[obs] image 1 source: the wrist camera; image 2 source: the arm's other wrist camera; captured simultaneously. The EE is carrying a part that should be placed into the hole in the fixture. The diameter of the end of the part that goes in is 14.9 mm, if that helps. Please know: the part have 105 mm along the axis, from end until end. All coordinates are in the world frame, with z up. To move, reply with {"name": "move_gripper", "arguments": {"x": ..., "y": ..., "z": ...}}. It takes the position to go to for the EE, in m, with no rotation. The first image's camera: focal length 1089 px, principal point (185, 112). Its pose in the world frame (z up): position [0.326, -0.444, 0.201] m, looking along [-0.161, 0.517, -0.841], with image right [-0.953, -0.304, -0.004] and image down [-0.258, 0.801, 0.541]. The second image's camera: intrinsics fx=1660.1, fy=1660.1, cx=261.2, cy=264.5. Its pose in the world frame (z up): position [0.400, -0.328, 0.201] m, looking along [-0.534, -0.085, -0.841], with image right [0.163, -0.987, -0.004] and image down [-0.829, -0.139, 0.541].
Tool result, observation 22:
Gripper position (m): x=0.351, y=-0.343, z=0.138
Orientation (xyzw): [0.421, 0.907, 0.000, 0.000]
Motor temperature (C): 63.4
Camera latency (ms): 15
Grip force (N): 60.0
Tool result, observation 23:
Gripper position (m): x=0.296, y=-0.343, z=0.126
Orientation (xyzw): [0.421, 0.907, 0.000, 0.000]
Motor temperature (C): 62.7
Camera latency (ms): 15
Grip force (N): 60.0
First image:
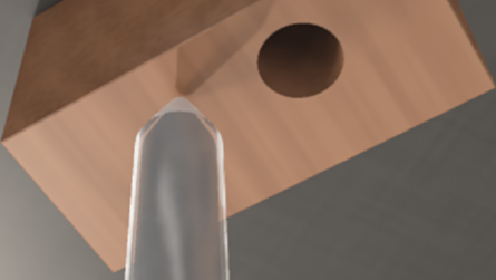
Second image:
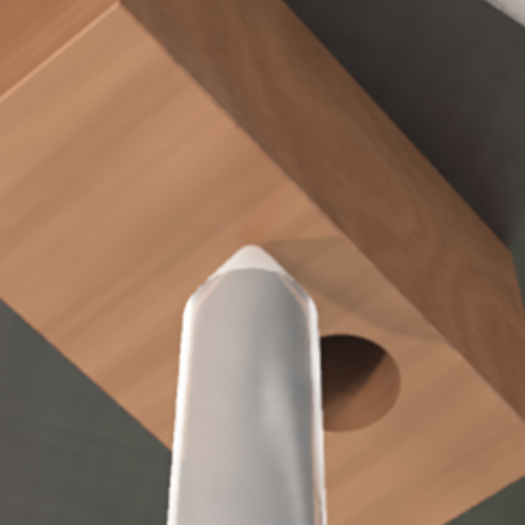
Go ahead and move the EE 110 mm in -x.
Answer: {"name": "move_gripper", "arguments": {"x": 0.186, "y": -0.343, "z": 0.126}}

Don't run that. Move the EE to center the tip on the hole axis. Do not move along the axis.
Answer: {"name": "move_gripper", "arguments": {"x": 0.278, "y": -0.357, "z": 0.126}}
